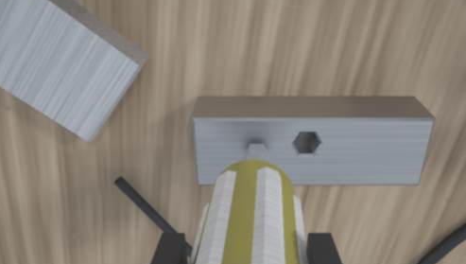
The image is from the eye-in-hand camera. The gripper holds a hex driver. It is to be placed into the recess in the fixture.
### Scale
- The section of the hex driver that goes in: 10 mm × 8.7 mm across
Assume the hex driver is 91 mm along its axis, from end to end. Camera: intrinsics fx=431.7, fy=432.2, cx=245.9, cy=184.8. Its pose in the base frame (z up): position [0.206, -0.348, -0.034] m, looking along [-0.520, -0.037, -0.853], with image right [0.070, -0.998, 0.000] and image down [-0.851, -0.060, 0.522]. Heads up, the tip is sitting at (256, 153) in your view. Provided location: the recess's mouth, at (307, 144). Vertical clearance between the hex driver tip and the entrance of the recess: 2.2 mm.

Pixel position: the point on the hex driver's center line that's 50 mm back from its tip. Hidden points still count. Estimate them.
(251, 224)

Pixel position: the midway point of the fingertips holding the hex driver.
(246, 263)

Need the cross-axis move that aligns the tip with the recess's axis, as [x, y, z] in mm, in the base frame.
[4.2, -19.1, 0.0]

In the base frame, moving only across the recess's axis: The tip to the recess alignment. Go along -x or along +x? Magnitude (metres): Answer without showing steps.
+x, 0.0042 m

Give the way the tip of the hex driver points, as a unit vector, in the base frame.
[-0.07, -0.06, -1.00]

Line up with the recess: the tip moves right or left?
Right

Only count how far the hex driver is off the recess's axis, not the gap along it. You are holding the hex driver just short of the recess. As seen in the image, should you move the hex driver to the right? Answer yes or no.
Yes

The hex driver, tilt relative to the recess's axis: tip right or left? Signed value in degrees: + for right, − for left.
2

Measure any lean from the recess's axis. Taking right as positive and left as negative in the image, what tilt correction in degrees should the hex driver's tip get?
-2°

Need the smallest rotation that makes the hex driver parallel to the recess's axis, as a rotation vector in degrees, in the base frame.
[3, -4, 0]

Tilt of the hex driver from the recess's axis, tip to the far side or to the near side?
Far side

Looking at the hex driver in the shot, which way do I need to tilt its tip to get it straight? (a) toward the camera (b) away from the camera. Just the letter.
a

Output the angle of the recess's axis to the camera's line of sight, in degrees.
27 degrees

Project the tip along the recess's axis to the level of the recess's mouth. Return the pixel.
(256, 151)

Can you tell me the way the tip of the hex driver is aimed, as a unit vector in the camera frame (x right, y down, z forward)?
[0.05, -0.46, 0.89]

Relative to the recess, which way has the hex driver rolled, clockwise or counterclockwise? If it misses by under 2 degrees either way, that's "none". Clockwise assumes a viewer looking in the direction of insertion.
none

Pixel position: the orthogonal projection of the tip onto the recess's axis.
(307, 147)
